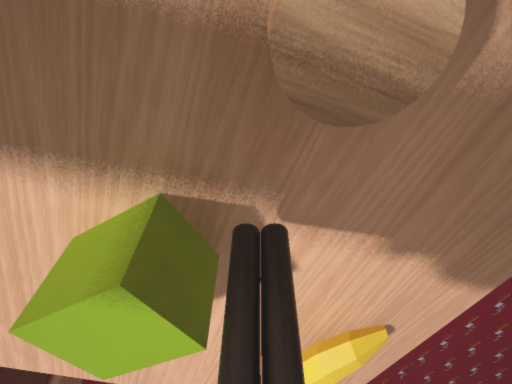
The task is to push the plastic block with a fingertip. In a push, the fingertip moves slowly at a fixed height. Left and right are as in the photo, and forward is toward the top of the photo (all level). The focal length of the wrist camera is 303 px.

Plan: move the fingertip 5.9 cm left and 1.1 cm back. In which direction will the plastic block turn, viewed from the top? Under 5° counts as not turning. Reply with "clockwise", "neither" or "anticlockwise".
anticlockwise
